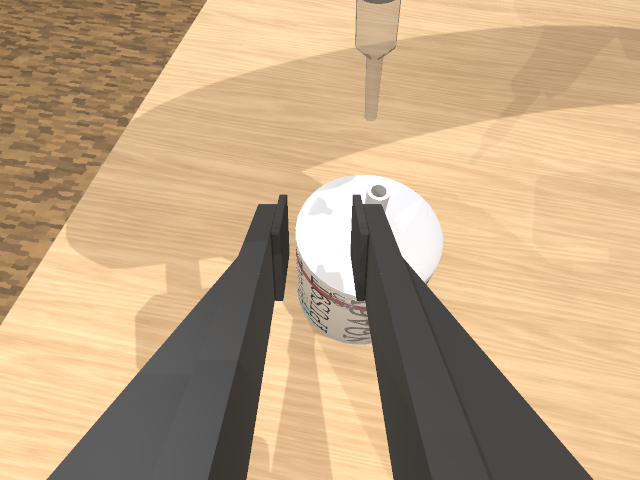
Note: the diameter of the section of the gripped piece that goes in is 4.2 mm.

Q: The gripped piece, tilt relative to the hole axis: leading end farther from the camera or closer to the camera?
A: closer

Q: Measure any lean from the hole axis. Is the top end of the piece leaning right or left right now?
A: Left

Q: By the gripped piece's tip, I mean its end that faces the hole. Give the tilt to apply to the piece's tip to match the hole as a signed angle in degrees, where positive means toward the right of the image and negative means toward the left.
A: -5°

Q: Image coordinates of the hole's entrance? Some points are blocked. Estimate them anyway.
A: (378, 191)

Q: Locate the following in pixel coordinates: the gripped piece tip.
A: (370, 117)

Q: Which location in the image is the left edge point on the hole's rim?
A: (371, 189)

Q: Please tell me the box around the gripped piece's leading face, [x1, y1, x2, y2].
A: [364, 113, 376, 121]

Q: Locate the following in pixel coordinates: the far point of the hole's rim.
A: (380, 185)

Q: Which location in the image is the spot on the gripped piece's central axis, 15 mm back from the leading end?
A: (373, 68)

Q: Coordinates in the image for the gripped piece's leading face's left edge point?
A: (364, 116)

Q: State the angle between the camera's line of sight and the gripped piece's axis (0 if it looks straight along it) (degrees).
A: 53

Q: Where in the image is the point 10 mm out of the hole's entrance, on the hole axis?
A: (383, 171)

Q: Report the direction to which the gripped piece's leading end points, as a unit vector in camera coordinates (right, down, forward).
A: [0.04, 0.59, 0.80]

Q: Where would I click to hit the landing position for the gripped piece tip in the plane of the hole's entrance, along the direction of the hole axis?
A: (359, 184)
